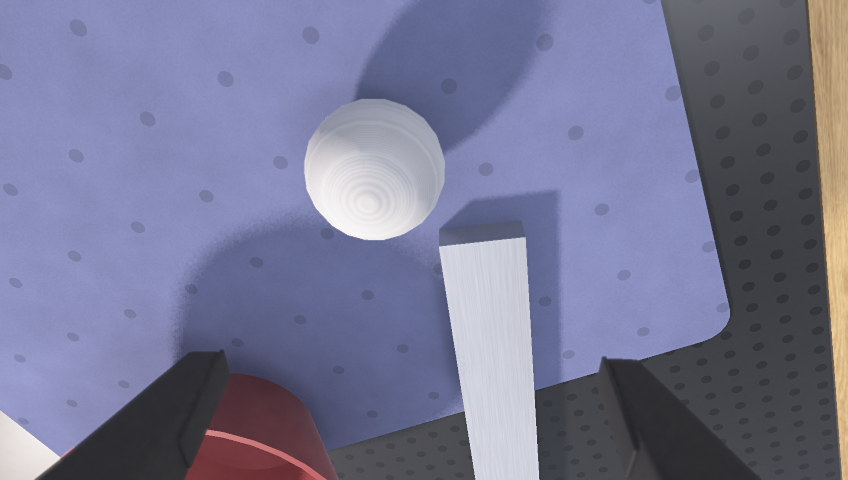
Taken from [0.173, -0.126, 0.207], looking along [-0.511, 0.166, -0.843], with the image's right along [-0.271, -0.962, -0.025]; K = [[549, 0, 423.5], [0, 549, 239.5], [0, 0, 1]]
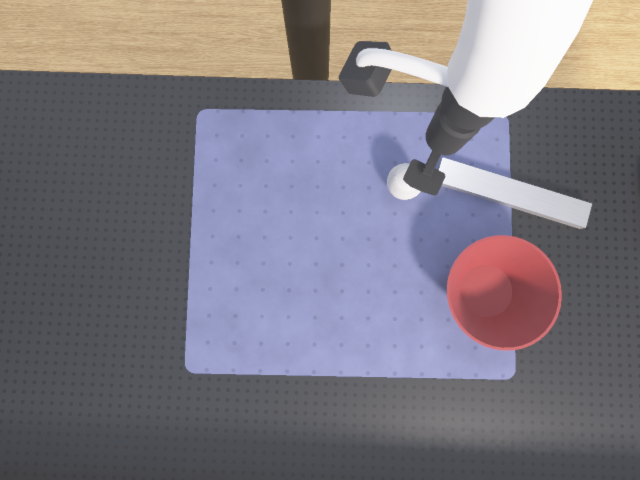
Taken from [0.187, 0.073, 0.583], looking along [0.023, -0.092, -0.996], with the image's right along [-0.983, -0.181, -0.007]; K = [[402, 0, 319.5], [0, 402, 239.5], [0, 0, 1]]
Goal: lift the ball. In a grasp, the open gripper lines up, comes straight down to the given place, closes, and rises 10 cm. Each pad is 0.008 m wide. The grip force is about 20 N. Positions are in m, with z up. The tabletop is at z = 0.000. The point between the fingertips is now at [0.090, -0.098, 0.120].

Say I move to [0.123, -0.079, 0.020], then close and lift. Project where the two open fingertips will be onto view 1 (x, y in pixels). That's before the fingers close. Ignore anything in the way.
[229, 99] and [463, 101]

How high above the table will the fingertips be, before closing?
0.020 m

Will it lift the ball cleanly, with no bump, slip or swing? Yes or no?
No

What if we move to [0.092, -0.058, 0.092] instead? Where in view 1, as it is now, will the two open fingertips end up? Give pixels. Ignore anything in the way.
[124, 308] and [422, 312]

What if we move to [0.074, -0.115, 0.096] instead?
[342, 328] and [649, 333]

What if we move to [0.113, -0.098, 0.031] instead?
[281, 122] and [526, 124]

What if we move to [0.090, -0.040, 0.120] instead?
[11, 405] and [351, 412]
